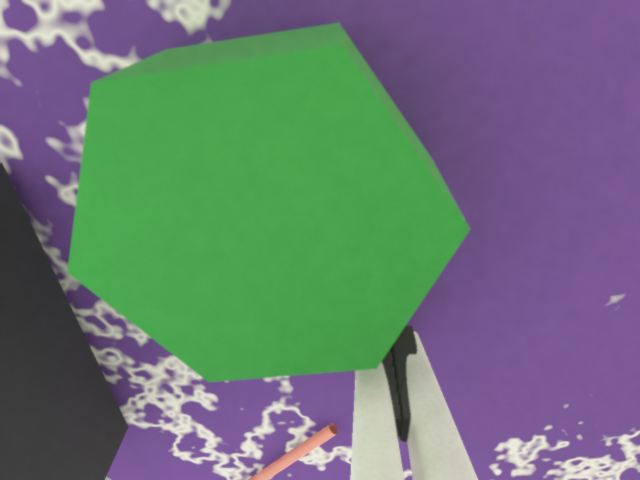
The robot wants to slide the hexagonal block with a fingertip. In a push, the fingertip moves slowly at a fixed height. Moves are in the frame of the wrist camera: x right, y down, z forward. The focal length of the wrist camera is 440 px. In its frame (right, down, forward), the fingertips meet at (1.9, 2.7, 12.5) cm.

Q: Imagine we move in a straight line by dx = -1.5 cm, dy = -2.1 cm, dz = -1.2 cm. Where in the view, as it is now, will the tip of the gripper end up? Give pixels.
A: (334, 264)

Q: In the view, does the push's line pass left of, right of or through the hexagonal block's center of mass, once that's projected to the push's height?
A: Through it

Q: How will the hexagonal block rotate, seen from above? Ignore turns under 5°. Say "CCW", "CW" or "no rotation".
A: no rotation

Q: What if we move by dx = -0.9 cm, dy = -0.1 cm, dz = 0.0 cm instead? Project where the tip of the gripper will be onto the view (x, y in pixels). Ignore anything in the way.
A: (354, 331)
